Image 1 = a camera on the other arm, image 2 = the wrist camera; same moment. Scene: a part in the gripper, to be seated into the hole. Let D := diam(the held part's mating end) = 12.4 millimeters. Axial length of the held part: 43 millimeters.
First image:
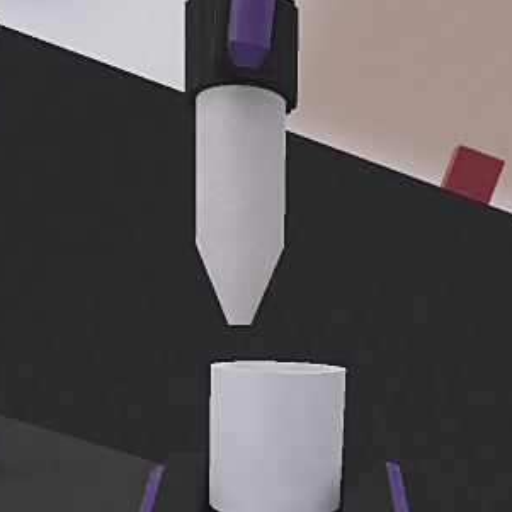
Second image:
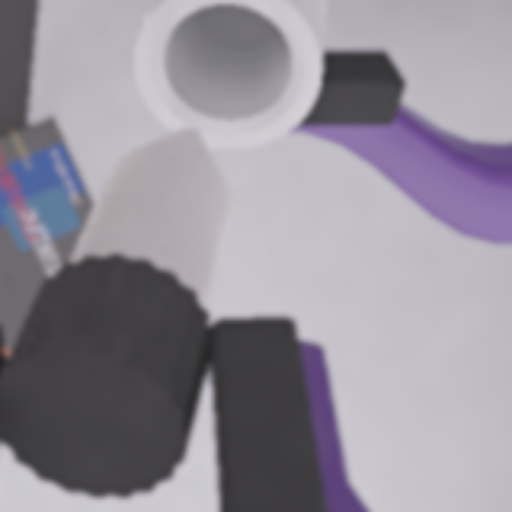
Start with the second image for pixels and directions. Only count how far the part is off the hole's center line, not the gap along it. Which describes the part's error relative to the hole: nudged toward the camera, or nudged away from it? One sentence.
It's nudged away from the camera.

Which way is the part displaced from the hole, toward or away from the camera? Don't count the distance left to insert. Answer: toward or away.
away

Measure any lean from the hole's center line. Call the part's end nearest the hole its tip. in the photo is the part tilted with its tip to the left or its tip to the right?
right

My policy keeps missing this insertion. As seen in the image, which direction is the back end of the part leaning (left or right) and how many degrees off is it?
Left, 4 degrees

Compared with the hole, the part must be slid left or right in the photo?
Right

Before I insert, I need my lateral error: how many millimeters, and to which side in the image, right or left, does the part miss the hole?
2.2 mm, left

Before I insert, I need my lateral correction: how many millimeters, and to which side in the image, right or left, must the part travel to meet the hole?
2.2 mm, right
